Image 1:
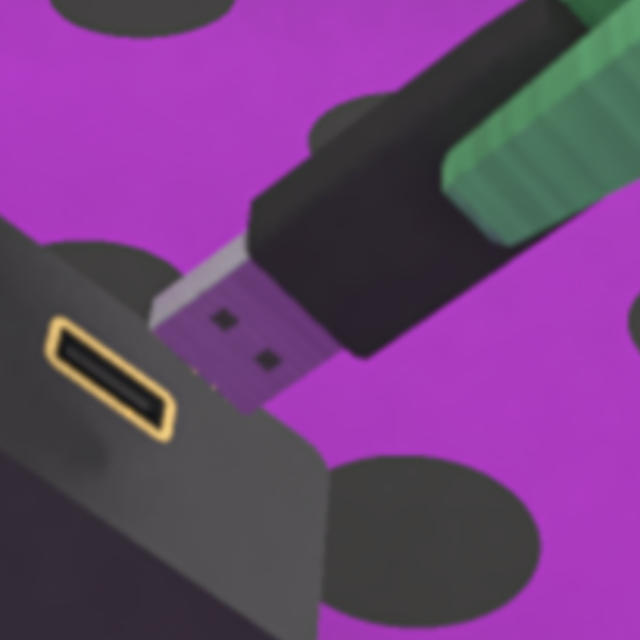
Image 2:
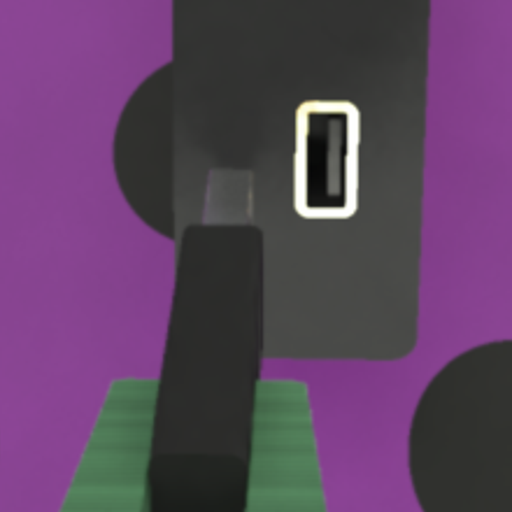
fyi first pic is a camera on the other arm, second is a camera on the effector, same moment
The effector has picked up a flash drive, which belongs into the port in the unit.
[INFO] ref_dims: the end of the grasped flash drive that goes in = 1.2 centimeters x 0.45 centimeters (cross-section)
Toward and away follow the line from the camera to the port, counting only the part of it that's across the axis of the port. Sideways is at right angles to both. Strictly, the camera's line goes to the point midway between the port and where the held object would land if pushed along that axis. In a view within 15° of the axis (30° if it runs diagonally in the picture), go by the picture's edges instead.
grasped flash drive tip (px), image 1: (199, 359)
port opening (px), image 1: (111, 379)
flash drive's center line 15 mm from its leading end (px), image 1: (332, 263)
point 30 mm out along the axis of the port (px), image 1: (331, 173)
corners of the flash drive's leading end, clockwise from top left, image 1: (152, 298), (249, 387), (245, 419), (146, 330)
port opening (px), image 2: (326, 160)
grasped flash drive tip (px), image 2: (231, 216)
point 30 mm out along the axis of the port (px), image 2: (327, 296)
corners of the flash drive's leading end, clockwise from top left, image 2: (209, 167), (252, 168), (252, 263), (210, 262)
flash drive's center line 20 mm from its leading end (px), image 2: (218, 338)
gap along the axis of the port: 13.9 mm
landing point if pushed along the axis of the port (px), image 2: (238, 160)
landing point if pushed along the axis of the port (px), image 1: (98, 451)
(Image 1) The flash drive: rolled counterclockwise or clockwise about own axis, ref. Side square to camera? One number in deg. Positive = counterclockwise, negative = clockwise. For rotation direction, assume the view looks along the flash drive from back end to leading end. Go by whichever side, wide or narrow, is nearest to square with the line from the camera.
25
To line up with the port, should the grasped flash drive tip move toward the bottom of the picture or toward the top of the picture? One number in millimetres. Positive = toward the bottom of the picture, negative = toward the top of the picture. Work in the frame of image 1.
-3.9
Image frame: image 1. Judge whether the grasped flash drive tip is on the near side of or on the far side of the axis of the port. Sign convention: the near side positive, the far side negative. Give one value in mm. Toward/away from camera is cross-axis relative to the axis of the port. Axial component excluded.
9.5
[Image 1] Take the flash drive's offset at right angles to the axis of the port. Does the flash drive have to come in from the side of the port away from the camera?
No
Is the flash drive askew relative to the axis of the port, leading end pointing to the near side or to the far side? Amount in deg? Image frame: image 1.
near side, 3°
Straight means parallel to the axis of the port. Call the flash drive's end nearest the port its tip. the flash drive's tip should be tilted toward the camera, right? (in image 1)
no
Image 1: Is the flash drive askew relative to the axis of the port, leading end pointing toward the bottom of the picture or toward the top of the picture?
up
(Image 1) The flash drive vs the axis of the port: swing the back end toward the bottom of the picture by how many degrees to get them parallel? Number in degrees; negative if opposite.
-6
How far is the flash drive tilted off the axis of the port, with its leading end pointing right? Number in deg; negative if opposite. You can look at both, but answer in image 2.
0
